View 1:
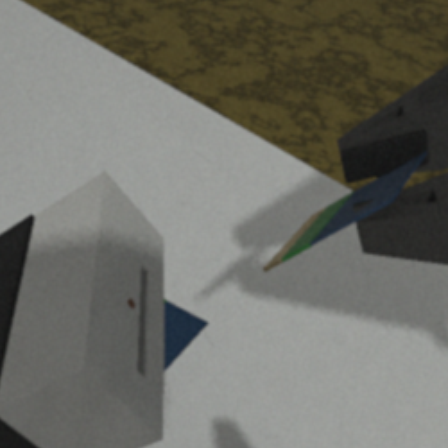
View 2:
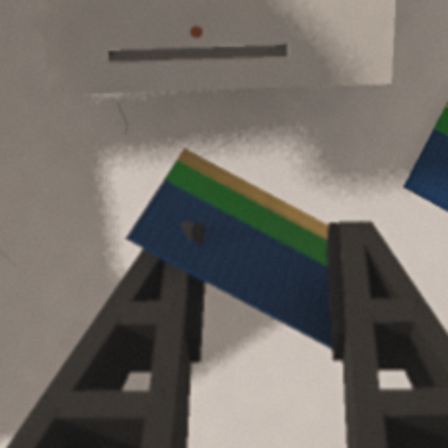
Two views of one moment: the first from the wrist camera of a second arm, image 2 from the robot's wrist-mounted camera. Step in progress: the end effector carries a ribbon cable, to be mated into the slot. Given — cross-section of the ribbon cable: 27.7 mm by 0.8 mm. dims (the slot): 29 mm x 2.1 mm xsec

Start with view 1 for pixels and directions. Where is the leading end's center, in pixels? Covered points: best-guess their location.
[289, 241]
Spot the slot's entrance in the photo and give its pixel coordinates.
[143, 317]
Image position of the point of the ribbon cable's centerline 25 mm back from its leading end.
[409, 174]
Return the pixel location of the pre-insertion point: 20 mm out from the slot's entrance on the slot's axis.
[234, 270]
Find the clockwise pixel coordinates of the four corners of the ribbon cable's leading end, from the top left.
[310, 216], [312, 219], [265, 271], [263, 267]
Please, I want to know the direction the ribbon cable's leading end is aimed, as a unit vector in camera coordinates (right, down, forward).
[-0.65, 0.36, 0.67]
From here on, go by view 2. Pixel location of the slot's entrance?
[198, 54]
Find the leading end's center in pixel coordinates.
[270, 196]
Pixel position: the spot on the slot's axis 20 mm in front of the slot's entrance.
[192, 119]
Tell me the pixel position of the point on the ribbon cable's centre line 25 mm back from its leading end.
[234, 294]
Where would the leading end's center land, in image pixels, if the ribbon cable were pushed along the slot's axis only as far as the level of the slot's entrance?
[265, 94]
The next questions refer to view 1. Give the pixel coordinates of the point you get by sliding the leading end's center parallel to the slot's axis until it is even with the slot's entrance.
[167, 304]
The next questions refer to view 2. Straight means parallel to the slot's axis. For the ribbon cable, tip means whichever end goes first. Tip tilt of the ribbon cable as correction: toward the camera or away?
As correction, the tip should be tilted 10° toward the camera.
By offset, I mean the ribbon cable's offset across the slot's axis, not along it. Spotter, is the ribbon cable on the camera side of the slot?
No
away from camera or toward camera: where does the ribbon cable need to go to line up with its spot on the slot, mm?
toward camera, 7 mm
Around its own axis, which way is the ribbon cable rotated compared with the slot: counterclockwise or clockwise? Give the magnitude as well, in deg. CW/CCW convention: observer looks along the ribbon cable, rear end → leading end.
Clockwise, 27 degrees
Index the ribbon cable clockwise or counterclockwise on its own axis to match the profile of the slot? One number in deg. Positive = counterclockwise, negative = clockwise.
27
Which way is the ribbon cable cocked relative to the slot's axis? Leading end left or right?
Right
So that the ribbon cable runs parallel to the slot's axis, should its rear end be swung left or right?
Right
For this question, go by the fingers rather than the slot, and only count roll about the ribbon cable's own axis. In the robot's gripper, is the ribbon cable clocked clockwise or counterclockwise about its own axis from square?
Clockwise
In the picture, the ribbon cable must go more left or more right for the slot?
More left
